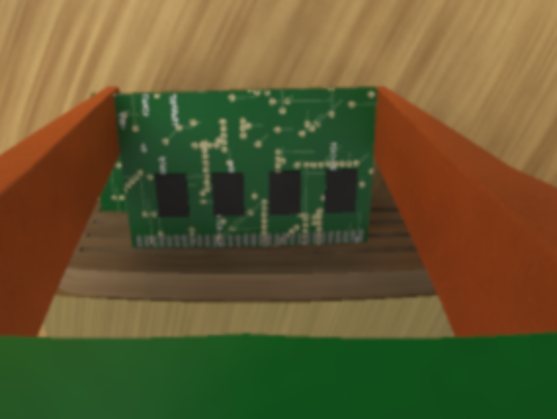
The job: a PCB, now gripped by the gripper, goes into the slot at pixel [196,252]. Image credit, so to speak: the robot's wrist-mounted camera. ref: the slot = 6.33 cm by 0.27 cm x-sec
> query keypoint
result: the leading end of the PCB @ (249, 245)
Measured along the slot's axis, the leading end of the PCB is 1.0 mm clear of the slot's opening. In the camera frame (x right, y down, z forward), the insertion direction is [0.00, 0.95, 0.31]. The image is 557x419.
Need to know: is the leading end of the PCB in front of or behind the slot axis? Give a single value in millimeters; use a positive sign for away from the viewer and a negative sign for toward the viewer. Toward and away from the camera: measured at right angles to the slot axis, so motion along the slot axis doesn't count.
1.2

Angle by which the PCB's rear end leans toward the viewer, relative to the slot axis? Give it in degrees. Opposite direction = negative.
1

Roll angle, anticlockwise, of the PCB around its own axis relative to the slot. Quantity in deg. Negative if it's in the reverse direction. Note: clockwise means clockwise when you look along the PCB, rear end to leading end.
0

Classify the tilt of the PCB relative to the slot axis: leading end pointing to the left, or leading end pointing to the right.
right

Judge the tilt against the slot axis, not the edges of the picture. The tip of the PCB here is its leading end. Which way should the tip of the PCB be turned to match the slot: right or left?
Left

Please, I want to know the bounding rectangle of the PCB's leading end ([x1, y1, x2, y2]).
[136, 239, 363, 248]

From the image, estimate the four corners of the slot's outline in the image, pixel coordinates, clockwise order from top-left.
(81, 246), (317, 249), (318, 254), (78, 251)

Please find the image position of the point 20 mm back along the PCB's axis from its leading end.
(247, 177)

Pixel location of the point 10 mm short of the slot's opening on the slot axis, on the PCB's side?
(195, 218)

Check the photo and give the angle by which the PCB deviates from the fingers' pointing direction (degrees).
89°

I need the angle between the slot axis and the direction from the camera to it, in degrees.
58°

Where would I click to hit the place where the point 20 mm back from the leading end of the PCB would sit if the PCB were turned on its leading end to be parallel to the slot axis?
(249, 176)

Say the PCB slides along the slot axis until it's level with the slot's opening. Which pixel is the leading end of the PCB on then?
(249, 248)
